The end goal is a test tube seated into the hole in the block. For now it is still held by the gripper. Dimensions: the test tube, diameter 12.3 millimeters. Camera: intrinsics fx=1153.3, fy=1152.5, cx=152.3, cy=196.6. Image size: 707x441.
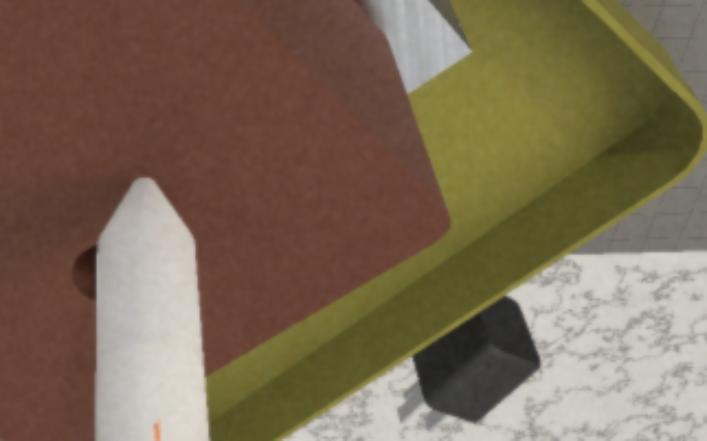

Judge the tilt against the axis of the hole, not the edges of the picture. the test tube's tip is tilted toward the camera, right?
yes
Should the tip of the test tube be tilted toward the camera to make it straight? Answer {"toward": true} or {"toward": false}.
{"toward": false}
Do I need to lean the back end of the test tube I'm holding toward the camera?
Yes.
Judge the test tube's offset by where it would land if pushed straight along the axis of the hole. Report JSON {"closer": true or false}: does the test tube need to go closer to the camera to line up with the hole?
{"closer": false}
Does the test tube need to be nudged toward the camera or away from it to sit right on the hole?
Away from it
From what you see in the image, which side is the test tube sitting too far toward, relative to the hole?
The right
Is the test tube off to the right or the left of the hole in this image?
The right
